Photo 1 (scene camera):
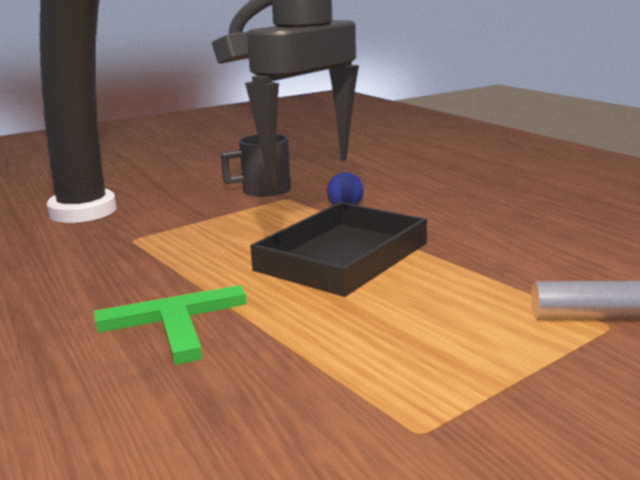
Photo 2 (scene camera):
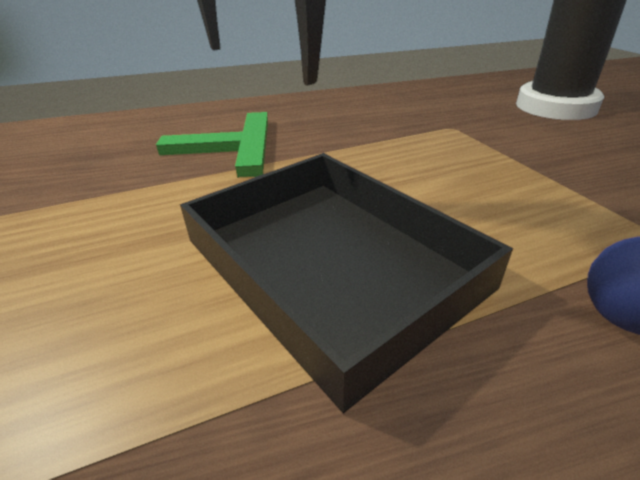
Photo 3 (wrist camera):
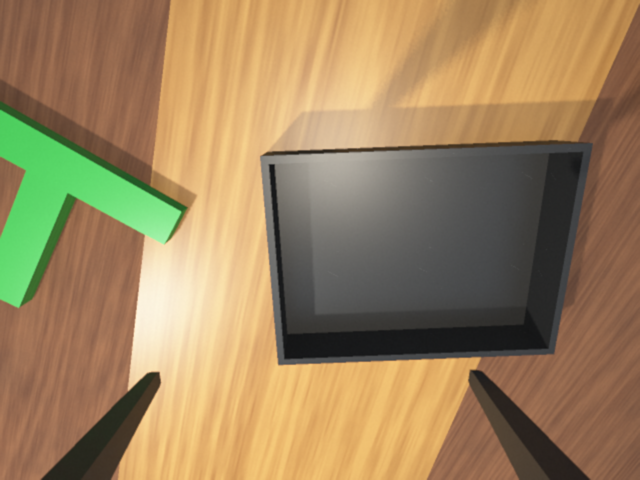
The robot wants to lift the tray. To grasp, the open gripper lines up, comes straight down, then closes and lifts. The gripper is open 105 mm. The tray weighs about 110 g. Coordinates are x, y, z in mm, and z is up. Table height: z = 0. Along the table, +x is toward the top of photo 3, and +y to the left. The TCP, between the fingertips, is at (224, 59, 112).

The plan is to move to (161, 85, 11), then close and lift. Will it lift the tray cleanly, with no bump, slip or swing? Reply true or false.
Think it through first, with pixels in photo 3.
Open fingertips: (194, 356) and (355, 355)
Their height above the table: 11 mm
Way in: clear.
Between the pads: nothing. They close 4 mm to the side of it.
Answer: false

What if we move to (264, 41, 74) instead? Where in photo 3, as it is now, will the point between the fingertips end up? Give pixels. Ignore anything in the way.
(358, 232)

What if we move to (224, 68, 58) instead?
(297, 301)

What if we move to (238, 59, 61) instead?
(315, 277)

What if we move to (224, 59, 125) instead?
(315, 402)
